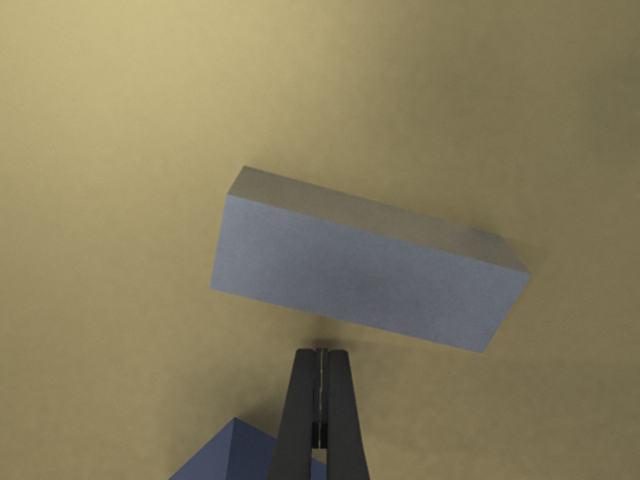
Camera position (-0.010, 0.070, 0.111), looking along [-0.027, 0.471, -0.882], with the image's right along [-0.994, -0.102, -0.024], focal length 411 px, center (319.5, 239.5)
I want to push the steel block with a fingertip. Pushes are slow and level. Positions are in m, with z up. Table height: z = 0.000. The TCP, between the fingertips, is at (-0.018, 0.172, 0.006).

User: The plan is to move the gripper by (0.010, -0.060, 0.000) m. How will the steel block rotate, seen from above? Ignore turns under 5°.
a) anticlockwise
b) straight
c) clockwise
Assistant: c

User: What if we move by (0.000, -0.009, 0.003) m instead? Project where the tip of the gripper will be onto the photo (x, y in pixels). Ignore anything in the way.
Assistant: (324, 346)

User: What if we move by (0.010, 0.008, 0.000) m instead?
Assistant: (290, 373)
